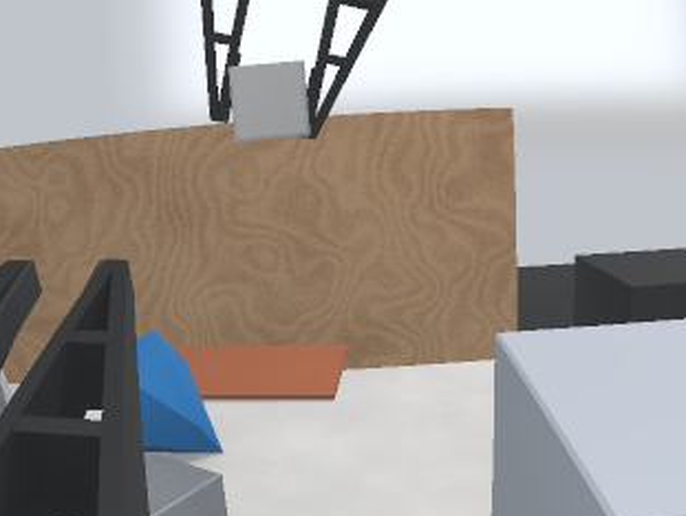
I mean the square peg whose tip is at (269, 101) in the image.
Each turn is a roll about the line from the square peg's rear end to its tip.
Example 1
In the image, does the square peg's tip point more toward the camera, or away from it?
toward
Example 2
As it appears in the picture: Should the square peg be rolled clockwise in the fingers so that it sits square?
yes
